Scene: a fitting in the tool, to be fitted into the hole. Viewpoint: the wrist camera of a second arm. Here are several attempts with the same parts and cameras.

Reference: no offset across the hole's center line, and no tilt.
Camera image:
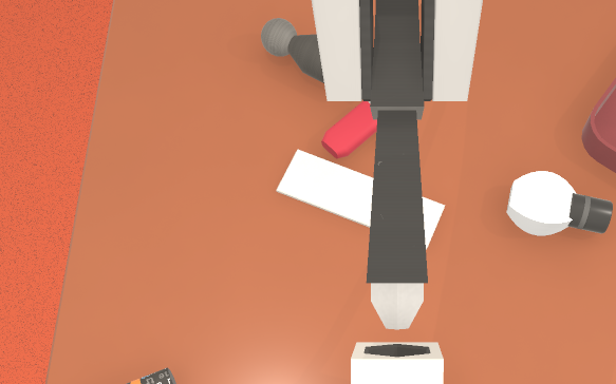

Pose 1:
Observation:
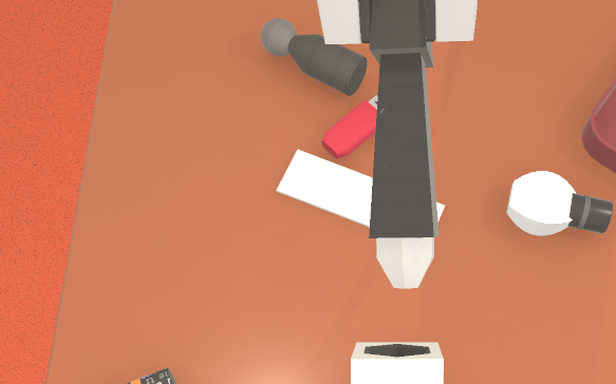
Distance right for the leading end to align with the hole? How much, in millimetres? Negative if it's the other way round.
-2
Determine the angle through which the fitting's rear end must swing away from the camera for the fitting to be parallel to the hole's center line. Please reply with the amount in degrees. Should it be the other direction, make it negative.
0
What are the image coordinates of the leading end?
(406, 287)

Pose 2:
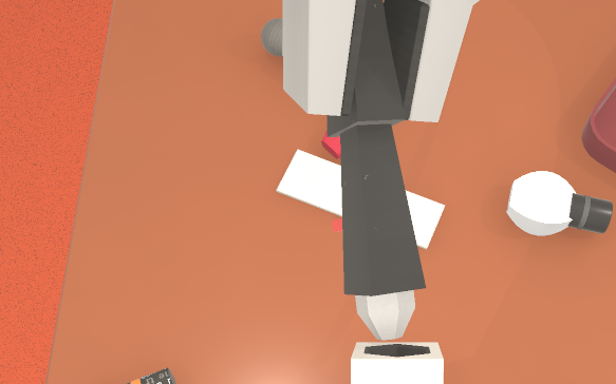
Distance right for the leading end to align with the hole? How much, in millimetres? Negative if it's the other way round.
1
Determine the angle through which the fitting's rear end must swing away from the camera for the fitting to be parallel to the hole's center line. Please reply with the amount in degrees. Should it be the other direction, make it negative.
-1
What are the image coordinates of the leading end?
(389, 338)

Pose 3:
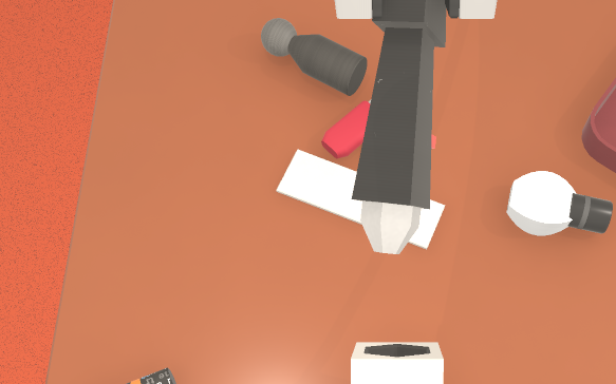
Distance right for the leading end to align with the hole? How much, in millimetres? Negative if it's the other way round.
2
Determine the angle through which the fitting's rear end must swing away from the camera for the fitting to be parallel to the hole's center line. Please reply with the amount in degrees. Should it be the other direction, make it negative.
0
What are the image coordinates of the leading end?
(386, 252)

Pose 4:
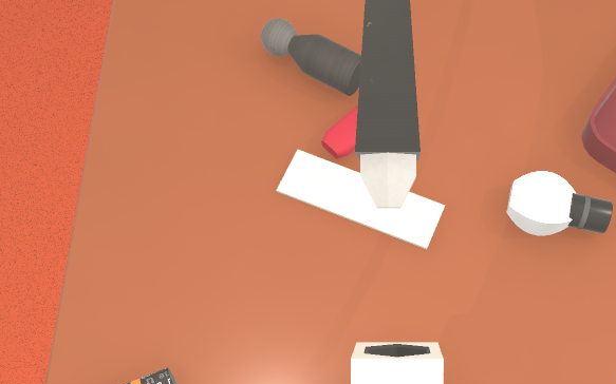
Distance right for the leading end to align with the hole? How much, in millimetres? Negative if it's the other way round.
1
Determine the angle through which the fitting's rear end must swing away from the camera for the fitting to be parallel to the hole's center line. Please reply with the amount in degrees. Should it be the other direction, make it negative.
-1
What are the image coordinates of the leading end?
(388, 207)

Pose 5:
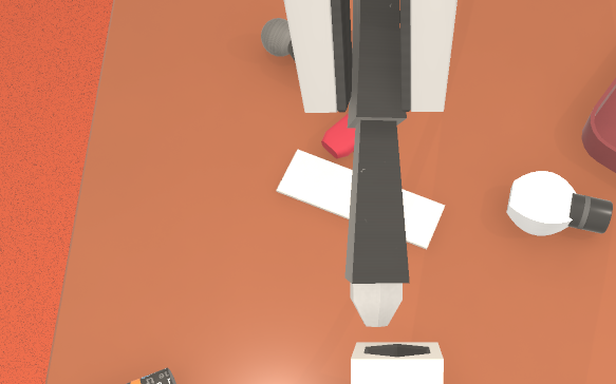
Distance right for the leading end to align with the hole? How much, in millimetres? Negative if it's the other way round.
4
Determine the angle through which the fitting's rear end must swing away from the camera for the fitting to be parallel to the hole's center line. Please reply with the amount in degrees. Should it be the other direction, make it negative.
0
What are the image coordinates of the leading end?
(376, 325)

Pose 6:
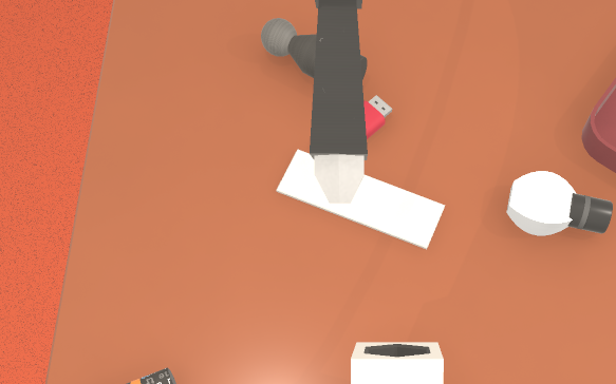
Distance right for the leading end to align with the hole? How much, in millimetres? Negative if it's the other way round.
10
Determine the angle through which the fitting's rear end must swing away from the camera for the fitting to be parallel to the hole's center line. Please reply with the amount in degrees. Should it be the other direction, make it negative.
0
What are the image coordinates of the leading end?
(339, 202)

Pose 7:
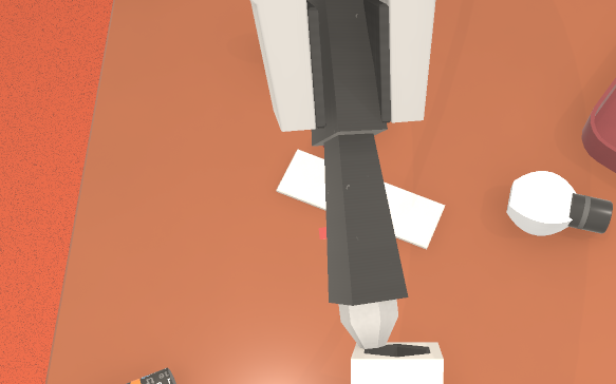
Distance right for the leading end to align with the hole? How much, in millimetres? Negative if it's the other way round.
4
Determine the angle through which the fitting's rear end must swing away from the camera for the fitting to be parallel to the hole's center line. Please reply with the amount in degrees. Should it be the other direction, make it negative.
-1
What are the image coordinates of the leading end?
(372, 346)
